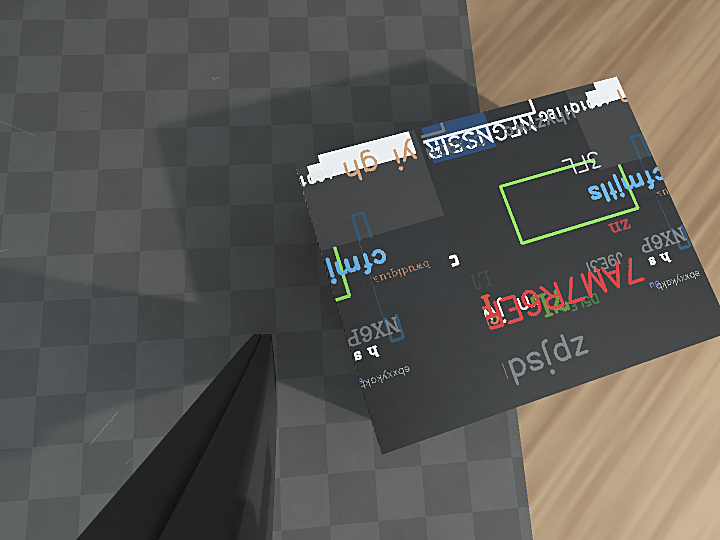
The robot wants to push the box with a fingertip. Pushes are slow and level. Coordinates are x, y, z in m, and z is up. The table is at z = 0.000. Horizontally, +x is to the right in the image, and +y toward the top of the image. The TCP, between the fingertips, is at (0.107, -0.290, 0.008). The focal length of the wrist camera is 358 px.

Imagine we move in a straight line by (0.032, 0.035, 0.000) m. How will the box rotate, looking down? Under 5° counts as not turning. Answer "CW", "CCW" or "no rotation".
CW

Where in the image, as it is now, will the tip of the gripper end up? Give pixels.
(363, 247)

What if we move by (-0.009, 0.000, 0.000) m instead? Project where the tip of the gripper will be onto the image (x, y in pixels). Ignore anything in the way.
(238, 353)

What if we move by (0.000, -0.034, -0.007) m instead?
(265, 458)
